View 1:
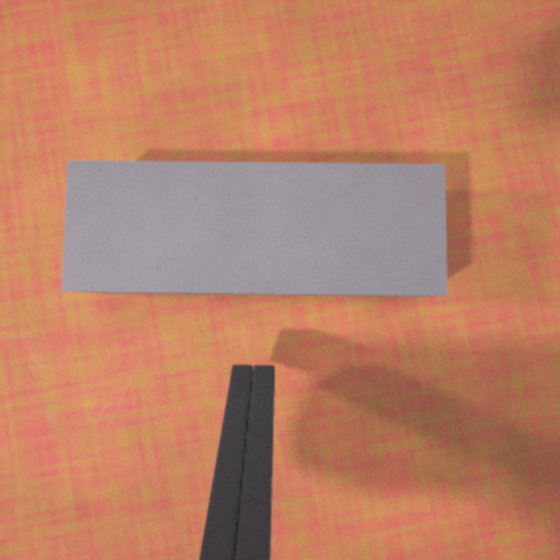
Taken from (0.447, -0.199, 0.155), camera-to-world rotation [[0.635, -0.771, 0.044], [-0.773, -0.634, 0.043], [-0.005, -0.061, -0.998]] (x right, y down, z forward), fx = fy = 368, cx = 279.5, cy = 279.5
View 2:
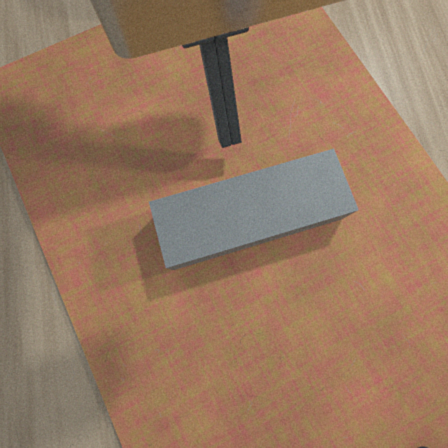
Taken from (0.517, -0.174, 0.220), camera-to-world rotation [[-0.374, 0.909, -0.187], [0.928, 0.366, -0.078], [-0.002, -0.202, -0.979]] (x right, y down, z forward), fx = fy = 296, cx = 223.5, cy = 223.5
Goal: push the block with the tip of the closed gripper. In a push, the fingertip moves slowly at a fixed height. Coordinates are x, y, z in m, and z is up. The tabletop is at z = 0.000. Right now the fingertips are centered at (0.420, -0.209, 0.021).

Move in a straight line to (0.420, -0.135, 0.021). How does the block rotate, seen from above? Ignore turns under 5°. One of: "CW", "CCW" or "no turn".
CW
